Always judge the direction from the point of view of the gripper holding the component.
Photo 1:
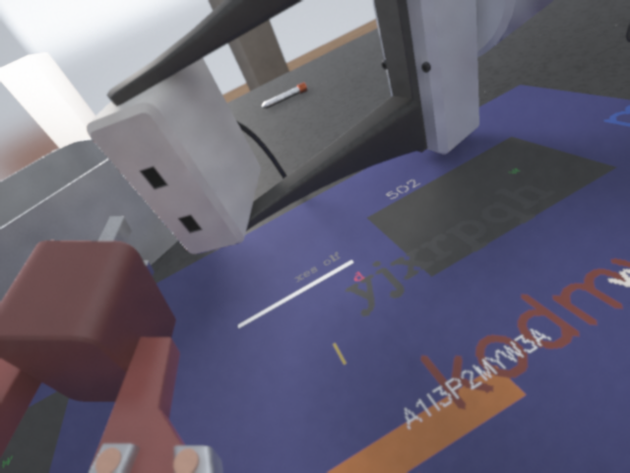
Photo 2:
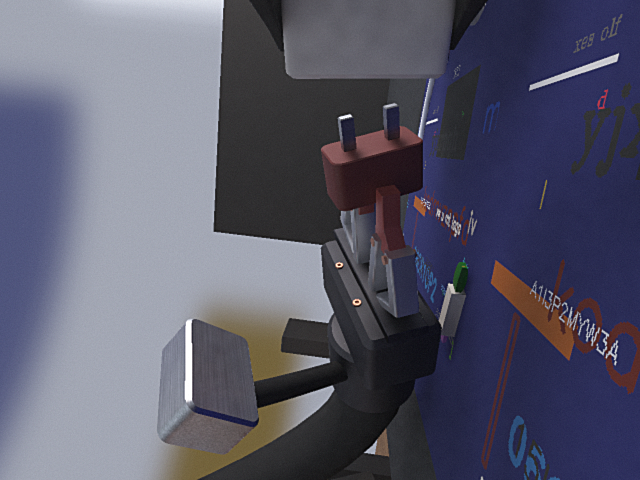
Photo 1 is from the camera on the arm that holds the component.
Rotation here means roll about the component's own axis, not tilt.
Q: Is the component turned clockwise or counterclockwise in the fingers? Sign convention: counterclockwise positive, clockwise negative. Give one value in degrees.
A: -2

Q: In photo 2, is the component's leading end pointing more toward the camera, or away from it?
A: Toward

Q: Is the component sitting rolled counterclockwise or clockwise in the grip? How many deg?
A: Clockwise, 2°
